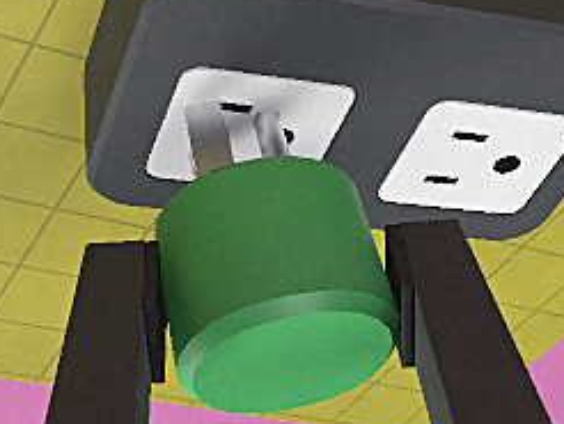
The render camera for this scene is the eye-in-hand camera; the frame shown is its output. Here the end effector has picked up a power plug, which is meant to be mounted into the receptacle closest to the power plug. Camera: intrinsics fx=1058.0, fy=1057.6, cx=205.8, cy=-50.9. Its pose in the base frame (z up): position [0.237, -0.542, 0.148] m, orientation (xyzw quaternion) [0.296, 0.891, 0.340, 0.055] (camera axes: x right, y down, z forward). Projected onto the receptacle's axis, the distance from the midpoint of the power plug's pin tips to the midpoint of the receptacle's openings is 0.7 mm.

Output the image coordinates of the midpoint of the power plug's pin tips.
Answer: (232, 122)

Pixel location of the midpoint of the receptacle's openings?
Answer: (248, 134)

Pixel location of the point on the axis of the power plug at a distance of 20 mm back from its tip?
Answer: (256, 219)

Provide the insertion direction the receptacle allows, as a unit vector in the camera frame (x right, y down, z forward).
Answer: [-0.10, -0.64, 0.76]

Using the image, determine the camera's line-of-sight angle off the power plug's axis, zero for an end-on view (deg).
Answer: 51

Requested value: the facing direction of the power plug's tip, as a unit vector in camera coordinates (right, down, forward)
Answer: [-0.18, -0.65, 0.74]

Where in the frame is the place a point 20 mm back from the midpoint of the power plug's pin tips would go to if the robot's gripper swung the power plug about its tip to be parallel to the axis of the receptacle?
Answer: (247, 218)

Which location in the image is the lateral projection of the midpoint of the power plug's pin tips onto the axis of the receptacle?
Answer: (249, 137)

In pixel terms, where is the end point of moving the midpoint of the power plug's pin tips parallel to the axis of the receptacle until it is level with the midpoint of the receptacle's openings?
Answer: (231, 119)

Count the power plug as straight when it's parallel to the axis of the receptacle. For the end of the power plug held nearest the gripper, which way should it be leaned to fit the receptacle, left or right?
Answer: left

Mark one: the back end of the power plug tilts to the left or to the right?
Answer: right

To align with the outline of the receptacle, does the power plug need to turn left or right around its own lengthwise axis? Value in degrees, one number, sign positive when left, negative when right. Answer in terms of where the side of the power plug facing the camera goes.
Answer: -20

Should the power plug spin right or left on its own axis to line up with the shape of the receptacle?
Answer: right

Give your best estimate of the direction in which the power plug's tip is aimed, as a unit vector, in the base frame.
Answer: [0.05, -0.06, -1.00]

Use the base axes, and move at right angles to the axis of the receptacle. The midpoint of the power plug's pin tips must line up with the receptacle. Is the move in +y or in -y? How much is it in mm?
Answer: 5.4 mm +y

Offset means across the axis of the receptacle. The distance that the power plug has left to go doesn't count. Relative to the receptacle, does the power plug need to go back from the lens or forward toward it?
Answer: Back from the lens, 4.7 mm.

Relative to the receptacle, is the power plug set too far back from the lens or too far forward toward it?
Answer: Too far forward toward the lens, 4.7 mm.

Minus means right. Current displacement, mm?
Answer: 2.5 mm

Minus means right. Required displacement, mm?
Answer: -2.5 mm

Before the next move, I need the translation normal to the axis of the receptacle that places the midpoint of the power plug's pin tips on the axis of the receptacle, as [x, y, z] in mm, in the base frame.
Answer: [-0.1, 5.4, 0.0]
